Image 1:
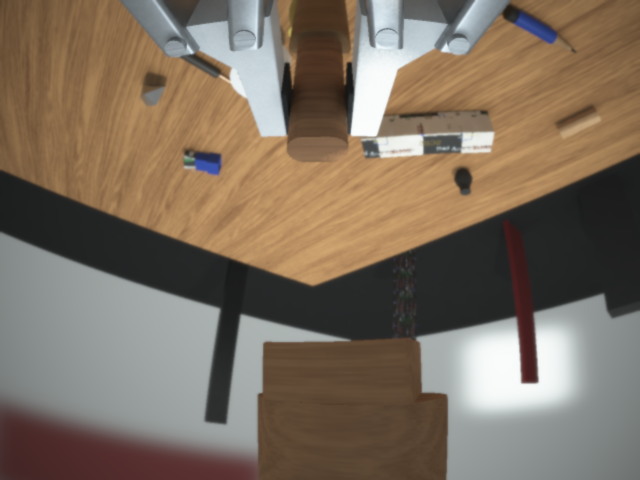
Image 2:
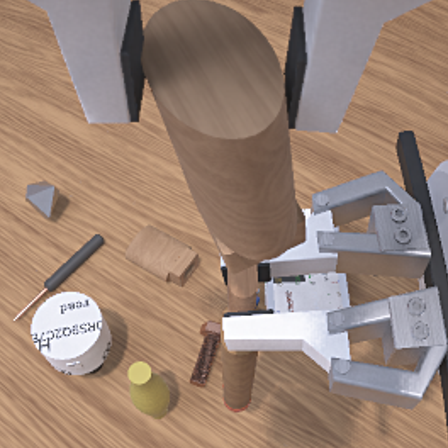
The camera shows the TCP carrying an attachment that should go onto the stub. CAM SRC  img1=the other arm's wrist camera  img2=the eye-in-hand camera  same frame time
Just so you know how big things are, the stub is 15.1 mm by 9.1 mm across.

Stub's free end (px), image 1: (317, 149)
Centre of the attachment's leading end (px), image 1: (347, 343)
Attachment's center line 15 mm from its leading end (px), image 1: (347, 424)
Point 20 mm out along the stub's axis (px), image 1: (316, 220)
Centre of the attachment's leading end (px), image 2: (247, 215)
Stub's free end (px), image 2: (242, 274)
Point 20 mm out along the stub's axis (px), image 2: (244, 244)
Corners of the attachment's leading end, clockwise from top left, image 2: (189, 191), (261, 159), (308, 241), (230, 276)
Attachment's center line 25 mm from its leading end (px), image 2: (231, 151)
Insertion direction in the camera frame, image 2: [0.03, 0.37, 0.93]
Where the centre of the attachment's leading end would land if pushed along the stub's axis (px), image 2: (243, 292)
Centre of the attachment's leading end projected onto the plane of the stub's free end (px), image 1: (341, 150)

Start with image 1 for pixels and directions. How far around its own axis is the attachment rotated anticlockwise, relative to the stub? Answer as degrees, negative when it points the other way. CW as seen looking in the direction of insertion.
21

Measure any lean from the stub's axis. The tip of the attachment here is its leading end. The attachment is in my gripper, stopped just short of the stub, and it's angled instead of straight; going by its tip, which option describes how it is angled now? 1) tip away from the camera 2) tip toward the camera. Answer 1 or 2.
2

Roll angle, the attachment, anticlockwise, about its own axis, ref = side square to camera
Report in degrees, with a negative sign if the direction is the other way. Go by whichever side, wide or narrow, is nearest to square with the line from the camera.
17

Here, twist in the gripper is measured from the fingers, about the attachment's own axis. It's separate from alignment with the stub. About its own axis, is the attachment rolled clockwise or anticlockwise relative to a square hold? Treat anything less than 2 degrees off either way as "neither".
Anticlockwise

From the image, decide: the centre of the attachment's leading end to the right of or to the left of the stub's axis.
Right

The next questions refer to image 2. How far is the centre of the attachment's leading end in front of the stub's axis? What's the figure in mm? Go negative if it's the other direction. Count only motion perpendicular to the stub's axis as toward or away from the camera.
5.9

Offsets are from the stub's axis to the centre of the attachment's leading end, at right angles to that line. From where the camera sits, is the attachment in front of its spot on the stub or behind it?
in front
